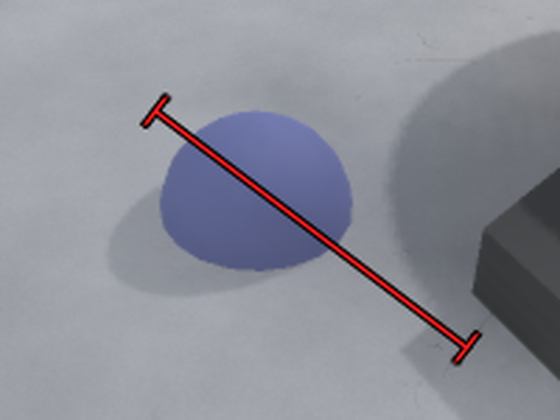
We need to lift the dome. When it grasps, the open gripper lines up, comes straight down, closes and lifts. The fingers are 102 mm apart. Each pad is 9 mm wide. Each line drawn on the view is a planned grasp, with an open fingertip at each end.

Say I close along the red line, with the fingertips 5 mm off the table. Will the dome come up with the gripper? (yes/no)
yes
